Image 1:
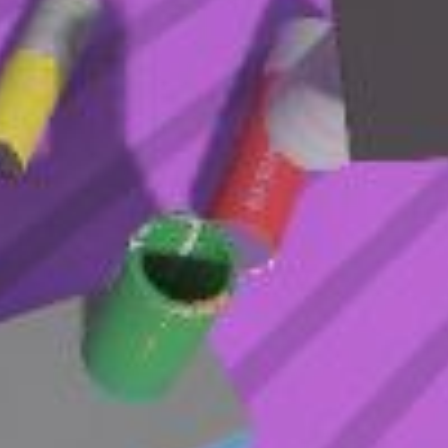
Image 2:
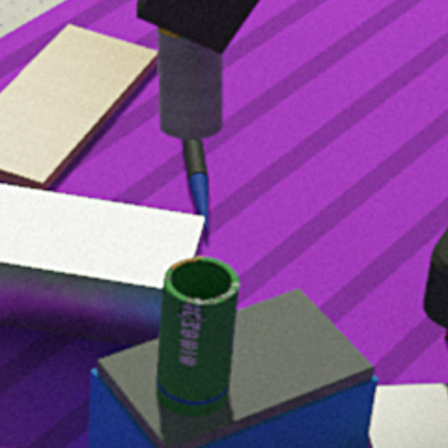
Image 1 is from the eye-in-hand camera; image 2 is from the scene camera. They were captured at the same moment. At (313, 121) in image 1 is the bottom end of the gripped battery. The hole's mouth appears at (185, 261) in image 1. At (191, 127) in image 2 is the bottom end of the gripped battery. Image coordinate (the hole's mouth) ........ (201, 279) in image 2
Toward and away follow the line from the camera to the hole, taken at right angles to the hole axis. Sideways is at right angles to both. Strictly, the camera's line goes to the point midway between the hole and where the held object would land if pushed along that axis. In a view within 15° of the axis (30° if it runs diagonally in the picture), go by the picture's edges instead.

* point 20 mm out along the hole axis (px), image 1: (223, 197)
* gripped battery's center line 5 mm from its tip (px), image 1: (328, 107)
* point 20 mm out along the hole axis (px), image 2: (206, 214)
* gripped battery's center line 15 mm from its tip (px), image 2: (190, 65)
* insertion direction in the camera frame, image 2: [-0.08, 0.79, 0.61]
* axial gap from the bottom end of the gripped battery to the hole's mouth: 43.8 mm
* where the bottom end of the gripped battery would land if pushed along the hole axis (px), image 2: (180, 276)
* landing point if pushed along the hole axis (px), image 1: (215, 271)
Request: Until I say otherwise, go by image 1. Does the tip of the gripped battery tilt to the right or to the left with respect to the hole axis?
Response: left
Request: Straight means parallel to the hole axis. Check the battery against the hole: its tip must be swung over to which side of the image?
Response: Right
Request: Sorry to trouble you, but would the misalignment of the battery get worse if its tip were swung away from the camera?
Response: Yes
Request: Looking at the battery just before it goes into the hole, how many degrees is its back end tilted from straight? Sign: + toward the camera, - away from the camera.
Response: +9°
